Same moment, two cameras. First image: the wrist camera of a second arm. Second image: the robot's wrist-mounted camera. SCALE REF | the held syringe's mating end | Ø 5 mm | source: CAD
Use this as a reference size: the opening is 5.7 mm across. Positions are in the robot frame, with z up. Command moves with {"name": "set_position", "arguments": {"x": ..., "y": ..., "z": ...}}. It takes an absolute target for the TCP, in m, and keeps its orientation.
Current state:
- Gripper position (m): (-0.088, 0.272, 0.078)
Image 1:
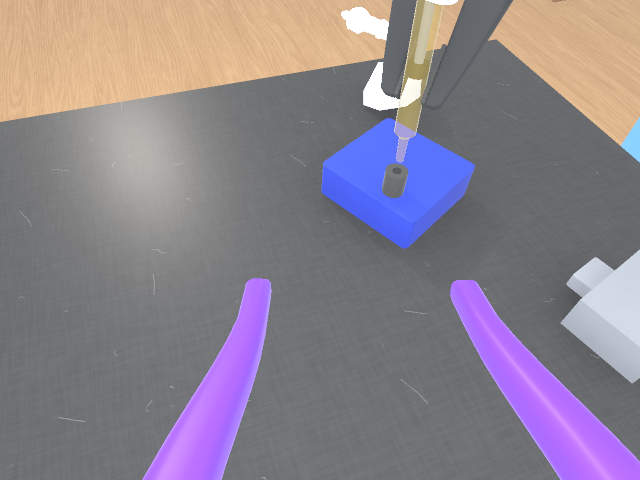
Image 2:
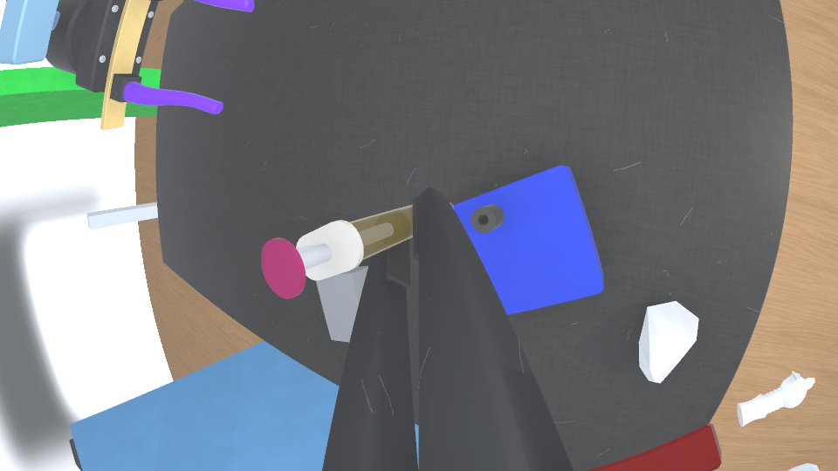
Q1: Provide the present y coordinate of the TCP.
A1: 0.272
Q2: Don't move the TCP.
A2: {"name": "set_position", "arguments": {"x": -0.088, "y": 0.272, "z": 0.078}}
